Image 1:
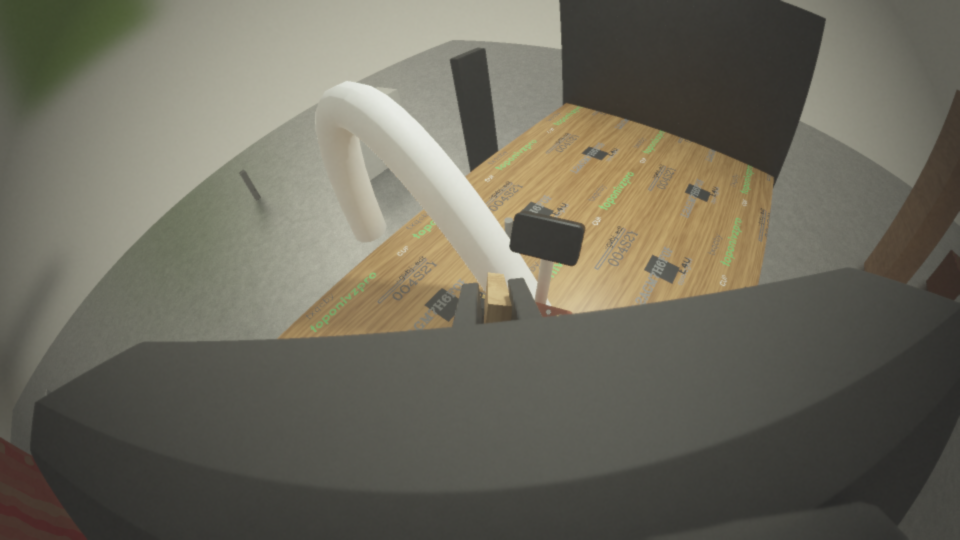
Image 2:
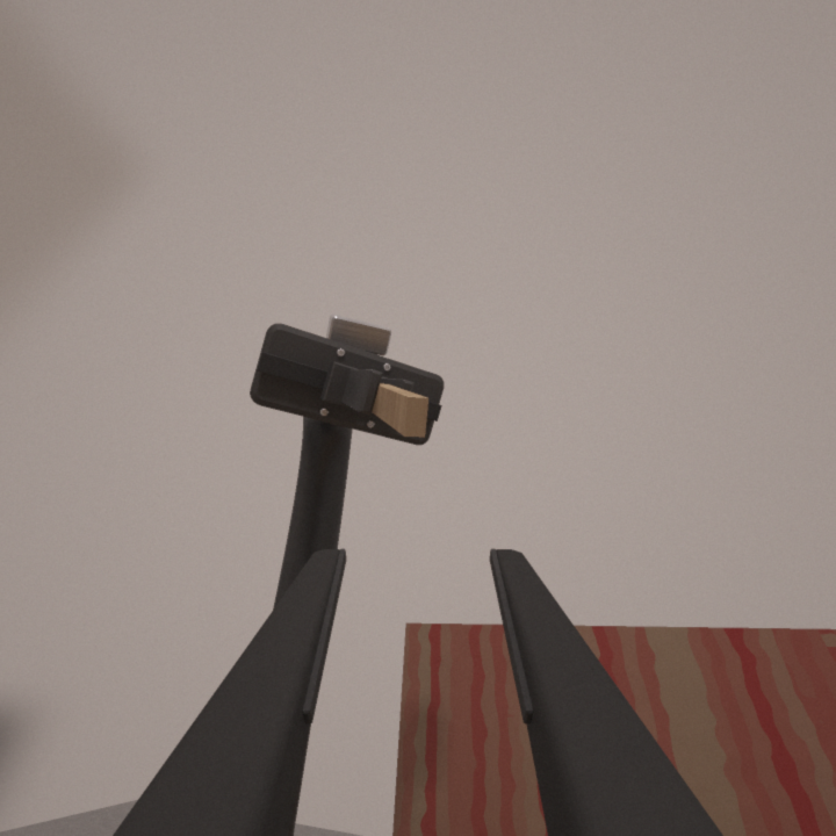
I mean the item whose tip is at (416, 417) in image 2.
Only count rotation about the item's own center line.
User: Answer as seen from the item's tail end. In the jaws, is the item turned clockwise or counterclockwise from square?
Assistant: clockwise
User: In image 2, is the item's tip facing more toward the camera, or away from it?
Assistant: toward
